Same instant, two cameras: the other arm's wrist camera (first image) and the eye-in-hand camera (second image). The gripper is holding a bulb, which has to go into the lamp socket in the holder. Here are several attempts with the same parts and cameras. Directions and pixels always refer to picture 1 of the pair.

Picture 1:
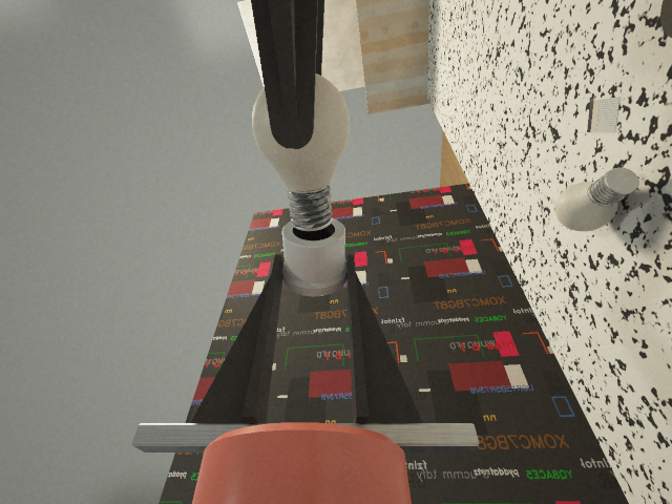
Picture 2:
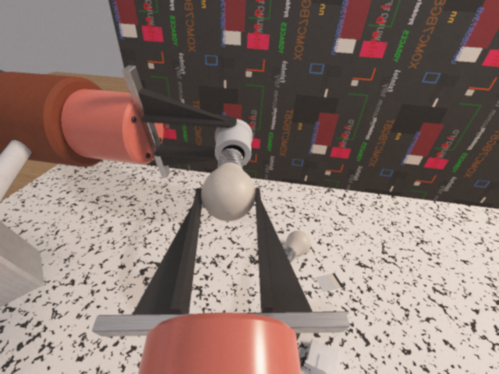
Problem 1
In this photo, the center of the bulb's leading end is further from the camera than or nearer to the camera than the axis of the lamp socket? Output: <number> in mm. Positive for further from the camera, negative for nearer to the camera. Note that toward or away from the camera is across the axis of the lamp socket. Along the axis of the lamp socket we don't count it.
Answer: -2
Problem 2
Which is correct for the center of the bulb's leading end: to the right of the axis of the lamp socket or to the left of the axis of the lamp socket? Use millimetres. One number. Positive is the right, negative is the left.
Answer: -1
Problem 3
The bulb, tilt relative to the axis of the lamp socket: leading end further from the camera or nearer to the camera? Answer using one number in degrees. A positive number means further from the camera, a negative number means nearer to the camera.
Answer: 0
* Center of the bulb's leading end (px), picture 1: (312, 221)
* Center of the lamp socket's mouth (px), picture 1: (313, 229)

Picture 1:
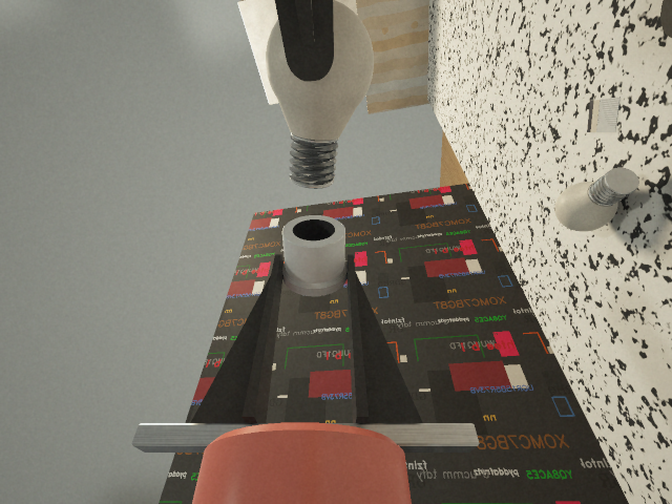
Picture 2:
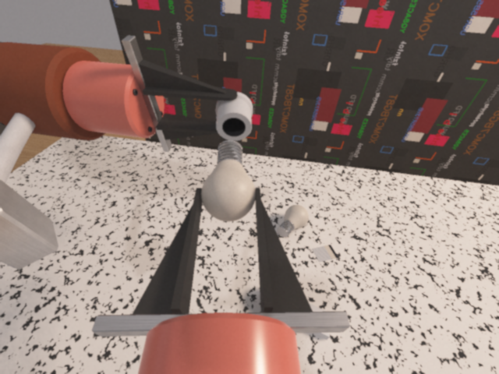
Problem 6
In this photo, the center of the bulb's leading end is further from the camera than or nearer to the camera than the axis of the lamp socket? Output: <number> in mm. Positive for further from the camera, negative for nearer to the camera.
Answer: -2
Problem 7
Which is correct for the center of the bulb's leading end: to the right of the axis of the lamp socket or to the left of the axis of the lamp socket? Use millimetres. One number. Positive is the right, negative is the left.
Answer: 0
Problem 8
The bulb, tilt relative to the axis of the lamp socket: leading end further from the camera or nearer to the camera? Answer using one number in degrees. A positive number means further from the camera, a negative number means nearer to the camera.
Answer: 1
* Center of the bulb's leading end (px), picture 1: (311, 180)
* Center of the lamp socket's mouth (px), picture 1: (313, 229)
